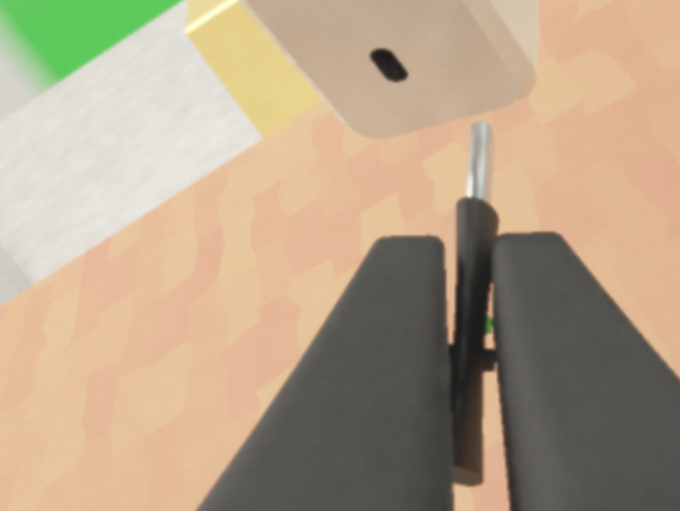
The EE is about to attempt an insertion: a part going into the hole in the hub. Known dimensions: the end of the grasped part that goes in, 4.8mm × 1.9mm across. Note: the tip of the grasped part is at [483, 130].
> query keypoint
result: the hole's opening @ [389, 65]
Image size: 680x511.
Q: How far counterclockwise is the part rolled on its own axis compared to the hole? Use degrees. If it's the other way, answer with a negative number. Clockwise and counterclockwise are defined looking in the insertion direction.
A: -16

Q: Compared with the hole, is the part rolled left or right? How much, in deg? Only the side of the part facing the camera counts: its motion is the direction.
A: 16° right

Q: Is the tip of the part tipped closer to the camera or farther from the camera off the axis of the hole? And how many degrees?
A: 15° closer

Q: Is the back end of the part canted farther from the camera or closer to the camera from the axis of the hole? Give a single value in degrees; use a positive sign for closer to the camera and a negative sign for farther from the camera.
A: -15

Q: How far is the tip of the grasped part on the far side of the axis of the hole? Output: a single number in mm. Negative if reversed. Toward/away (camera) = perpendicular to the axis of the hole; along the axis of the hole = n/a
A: -2

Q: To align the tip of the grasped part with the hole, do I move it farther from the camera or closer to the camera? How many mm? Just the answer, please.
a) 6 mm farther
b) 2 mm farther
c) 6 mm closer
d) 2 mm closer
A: b

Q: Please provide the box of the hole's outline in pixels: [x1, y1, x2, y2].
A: [369, 48, 408, 82]

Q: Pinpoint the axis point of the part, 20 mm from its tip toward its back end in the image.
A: [470, 329]

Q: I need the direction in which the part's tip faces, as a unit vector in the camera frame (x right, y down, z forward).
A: [0.07, -0.95, 0.30]

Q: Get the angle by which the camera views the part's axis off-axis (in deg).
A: 67

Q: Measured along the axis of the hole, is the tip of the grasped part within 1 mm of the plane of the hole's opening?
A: No

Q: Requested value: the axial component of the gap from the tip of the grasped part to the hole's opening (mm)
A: 9

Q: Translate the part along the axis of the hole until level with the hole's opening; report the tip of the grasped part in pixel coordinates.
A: [487, 60]

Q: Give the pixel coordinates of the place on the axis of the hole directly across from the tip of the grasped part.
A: [382, 135]

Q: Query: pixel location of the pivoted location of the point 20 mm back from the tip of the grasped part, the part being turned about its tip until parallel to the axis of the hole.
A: [473, 306]
